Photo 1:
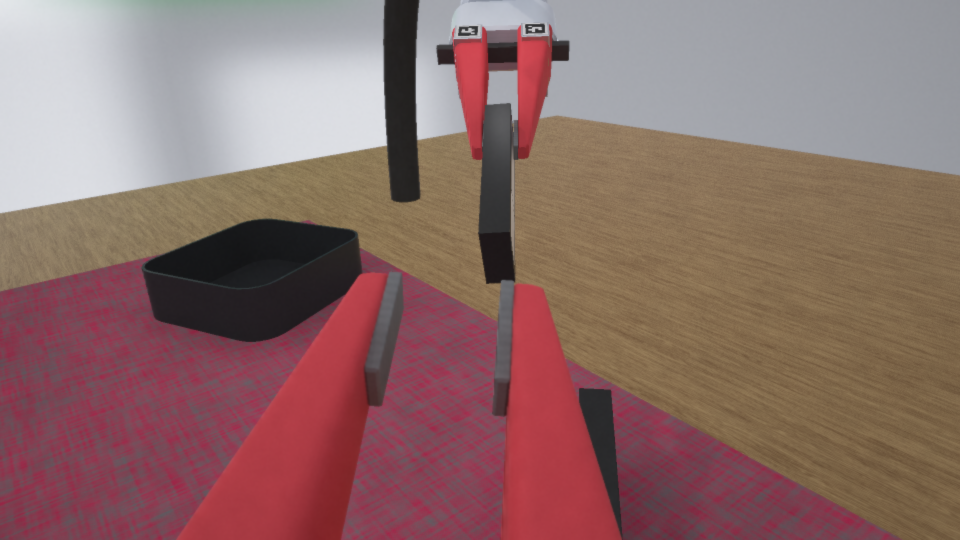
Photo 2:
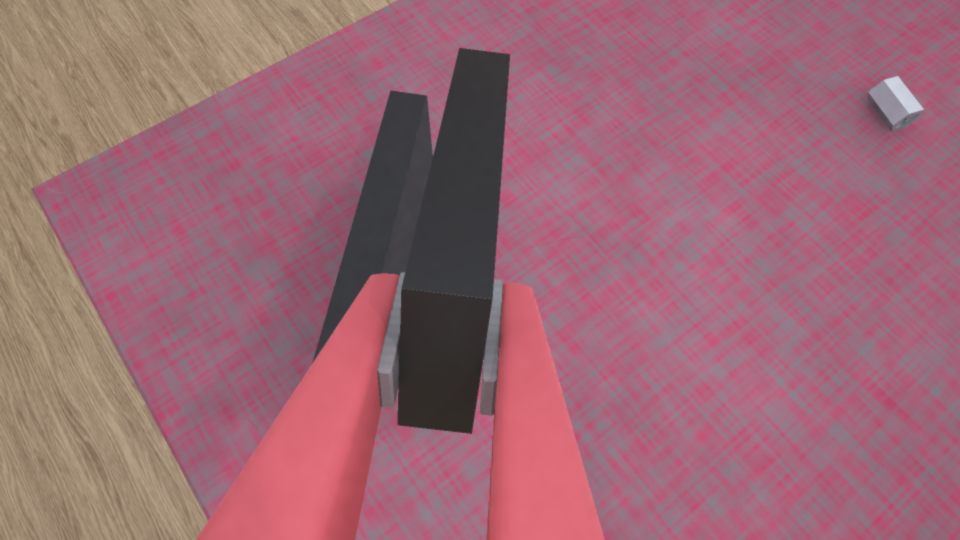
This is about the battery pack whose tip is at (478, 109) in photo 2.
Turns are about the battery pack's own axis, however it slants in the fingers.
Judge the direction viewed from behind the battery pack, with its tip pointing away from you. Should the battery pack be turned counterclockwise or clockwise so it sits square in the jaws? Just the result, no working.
Counterclockwise

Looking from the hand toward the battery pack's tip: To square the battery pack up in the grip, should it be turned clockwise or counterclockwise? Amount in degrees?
3 deg counterclockwise

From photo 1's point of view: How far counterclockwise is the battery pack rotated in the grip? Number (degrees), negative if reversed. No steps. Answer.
+3
